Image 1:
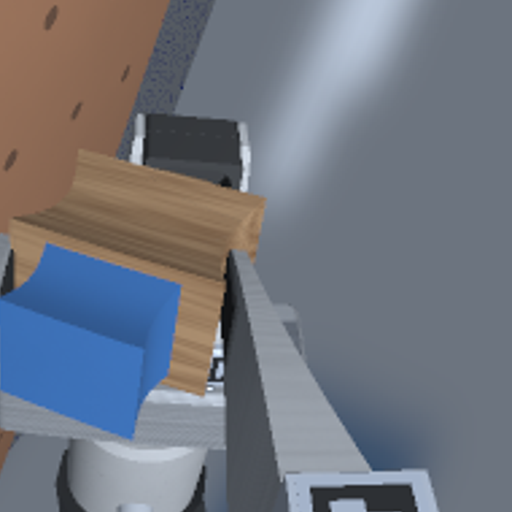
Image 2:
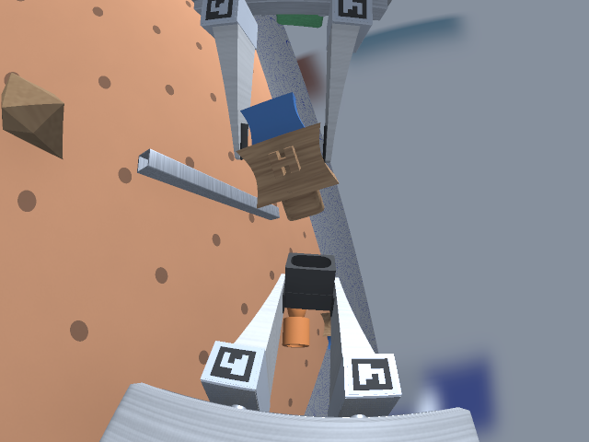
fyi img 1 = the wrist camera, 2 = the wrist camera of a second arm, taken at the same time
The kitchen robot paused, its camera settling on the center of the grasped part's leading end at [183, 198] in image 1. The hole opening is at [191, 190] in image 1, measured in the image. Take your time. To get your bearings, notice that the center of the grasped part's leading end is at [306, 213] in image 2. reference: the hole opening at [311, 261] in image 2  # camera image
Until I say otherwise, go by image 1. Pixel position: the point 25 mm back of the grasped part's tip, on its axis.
[141, 261]

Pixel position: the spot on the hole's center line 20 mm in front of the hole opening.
[194, 238]

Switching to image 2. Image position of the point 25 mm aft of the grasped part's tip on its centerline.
[291, 167]

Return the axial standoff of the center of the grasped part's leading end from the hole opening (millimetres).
21 mm

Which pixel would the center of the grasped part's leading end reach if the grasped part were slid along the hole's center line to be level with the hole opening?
[304, 251]

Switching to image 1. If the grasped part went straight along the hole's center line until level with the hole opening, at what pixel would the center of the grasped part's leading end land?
[181, 150]

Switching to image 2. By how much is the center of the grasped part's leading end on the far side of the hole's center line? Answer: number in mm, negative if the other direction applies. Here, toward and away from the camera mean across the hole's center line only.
+11

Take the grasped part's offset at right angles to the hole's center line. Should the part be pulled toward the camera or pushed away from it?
pulled

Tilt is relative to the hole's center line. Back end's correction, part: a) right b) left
a

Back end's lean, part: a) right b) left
b

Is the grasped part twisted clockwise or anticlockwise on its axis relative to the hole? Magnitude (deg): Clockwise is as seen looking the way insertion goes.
anticlockwise, 1 degree

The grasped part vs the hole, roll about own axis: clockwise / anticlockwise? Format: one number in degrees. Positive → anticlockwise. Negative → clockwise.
+1

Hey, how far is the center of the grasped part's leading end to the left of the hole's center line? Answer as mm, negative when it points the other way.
+4
